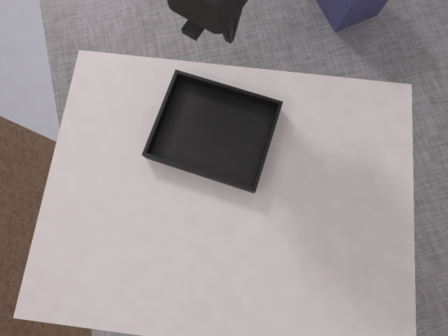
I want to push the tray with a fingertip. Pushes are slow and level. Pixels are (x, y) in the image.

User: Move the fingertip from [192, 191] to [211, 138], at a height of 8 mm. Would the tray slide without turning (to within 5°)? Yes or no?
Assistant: Yes
